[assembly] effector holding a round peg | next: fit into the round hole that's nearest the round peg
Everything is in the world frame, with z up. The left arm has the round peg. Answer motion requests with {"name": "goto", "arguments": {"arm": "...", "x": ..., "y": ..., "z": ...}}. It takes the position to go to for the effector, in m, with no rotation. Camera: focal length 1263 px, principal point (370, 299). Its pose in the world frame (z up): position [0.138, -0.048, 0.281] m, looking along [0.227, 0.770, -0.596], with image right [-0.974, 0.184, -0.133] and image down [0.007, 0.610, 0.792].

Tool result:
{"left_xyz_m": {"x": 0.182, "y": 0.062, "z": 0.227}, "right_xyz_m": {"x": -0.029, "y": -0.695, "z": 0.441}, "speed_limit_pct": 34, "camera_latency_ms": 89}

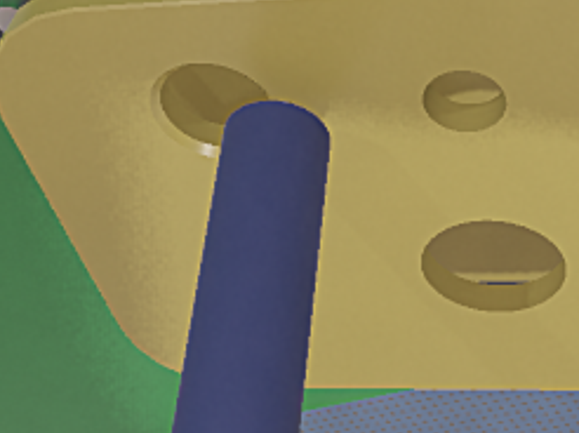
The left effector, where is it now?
{"x": 0.182, "y": 0.062, "z": 0.227}
